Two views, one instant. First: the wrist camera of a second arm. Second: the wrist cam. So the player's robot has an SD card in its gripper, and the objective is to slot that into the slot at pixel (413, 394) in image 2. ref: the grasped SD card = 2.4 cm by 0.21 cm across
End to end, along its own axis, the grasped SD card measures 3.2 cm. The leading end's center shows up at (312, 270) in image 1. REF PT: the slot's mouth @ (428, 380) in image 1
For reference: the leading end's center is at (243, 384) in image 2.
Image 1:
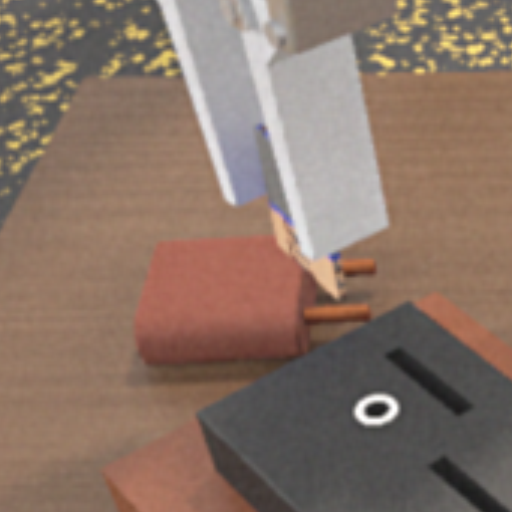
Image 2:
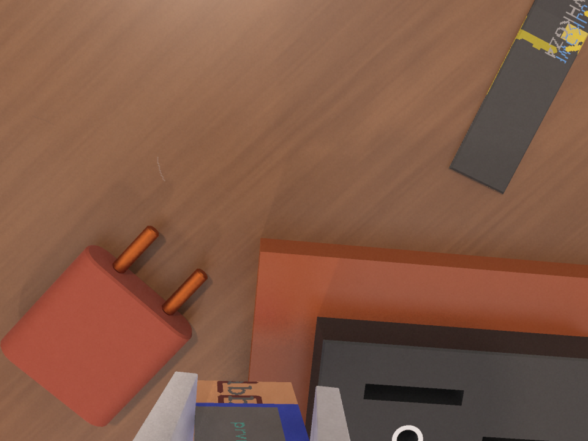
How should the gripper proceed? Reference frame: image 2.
Swing the SD card's back end 5° to the left and 2° toward the viewer, pivoting on its leading end. Shift the SD card 42 mm to the right and 16 mm away from the viewer. Then push it straight in.
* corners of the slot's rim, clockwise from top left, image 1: (383, 355), (400, 346), (475, 406), (457, 417)
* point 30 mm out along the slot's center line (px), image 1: (406, 262)
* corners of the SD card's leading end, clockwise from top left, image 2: (195, 379), (291, 381), (290, 389), (195, 387)
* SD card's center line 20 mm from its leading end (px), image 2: (250, 428)
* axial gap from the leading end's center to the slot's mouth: 3 mm
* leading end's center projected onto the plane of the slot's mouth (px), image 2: (244, 378)
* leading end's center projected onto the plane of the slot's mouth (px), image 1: (314, 282)
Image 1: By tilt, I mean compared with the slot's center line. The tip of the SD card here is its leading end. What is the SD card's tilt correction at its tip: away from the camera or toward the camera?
The tip needs 5° toward the camera.
